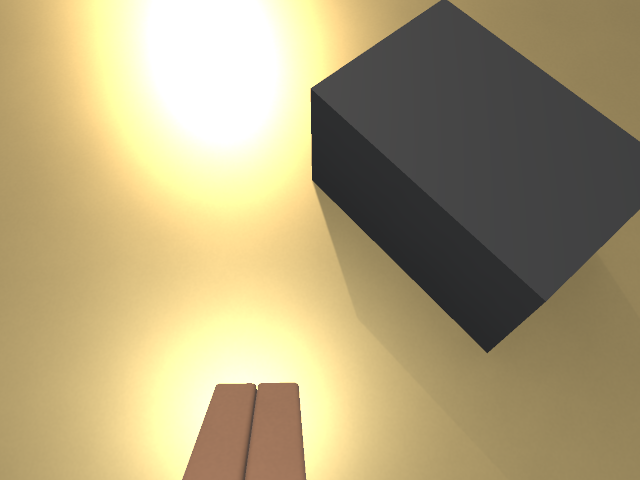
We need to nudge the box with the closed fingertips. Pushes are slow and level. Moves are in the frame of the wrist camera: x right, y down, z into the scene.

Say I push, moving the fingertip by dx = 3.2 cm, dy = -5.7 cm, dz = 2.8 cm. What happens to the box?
It slides, and turns clockwise by about 30° (seen from above).

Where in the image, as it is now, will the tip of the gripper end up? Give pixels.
(397, 166)

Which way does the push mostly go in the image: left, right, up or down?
up

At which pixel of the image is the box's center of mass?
(465, 176)

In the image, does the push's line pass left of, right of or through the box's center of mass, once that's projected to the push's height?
Left of it

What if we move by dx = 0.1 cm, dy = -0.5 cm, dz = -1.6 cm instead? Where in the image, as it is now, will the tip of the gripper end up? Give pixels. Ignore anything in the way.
(253, 429)

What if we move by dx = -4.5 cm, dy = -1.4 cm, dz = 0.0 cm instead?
(39, 359)

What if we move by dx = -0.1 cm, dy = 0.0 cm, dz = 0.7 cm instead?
(257, 415)
